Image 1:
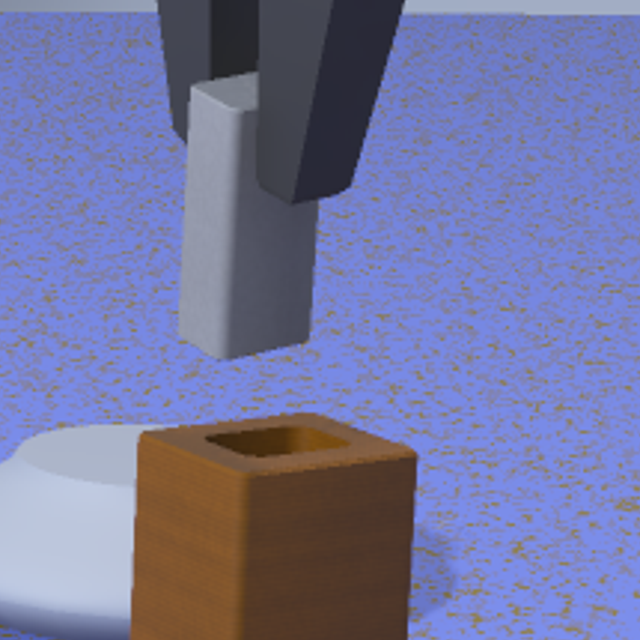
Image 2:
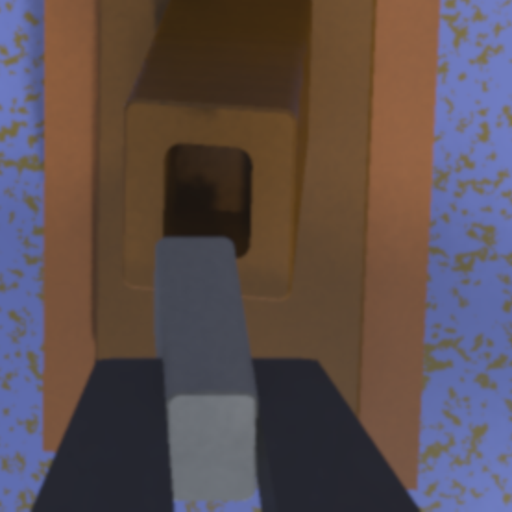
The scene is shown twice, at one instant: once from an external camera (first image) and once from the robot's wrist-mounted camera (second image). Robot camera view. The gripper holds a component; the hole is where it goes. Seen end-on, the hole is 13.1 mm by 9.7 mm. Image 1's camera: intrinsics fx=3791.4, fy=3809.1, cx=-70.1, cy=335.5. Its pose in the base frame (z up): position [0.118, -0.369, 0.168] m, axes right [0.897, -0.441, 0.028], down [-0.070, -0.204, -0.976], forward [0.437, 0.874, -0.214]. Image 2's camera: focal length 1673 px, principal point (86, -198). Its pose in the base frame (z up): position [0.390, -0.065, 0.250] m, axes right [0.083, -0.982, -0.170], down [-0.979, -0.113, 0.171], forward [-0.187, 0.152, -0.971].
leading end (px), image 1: (243, 337)
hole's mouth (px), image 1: (277, 441)
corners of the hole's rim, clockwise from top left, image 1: (196, 436), (301, 424), (359, 445), (252, 458)
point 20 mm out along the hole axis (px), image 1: (287, 244)
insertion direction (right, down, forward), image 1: [-0.03, 0.98, 0.21]
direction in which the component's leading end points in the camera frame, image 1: [-0.02, 0.91, 0.41]
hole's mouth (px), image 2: (207, 201)
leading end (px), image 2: (193, 285)
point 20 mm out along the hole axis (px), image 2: (186, 283)
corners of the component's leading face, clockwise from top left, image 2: (155, 236), (234, 236), (231, 333), (153, 333)
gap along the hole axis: 1.09 cm
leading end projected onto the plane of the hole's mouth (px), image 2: (204, 240)
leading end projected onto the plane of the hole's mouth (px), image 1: (238, 445)

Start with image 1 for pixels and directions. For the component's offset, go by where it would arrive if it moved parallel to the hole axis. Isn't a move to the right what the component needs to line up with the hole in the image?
Yes

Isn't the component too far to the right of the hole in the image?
No

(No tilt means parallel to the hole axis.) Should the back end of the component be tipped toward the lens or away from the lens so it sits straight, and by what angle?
Away from the lens, 12°

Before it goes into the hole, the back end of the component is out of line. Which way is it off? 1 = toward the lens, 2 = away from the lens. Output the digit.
1

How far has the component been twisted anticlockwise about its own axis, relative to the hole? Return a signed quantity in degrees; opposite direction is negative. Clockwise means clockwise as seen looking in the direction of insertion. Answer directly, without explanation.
0

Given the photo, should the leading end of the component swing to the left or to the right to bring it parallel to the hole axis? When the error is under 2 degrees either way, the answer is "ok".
ok

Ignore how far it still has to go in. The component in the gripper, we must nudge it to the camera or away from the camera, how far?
Away from the camera, 2.5 mm.

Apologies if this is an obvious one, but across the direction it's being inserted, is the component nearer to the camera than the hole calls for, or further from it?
nearer

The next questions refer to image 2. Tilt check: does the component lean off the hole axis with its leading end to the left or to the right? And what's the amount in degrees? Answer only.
left, 11 degrees

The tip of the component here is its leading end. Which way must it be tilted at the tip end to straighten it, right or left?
right
